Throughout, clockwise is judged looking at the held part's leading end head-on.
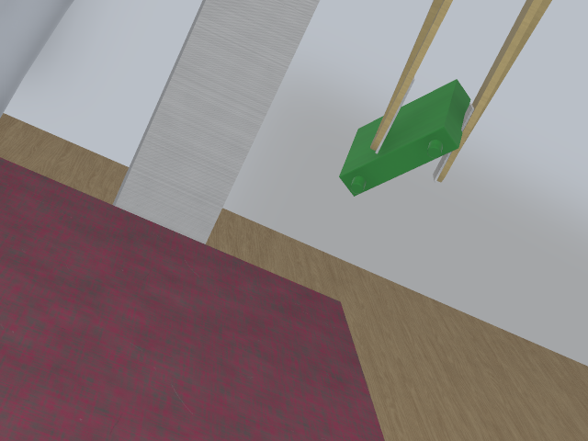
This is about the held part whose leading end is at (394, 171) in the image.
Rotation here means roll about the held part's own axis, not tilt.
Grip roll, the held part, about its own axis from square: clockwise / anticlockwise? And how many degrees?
Clockwise, 32 degrees
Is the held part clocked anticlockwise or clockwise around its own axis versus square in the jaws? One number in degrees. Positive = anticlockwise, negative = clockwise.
-32
